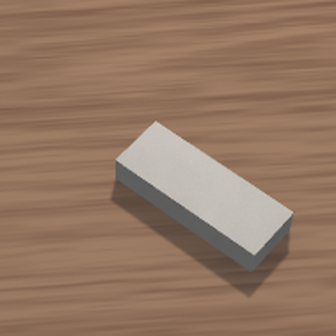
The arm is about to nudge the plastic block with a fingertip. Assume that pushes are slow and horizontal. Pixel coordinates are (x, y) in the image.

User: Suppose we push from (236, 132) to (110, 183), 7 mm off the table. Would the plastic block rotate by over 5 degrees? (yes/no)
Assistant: yes

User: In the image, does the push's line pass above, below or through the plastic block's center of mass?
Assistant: Above it

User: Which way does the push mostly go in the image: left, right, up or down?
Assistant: left
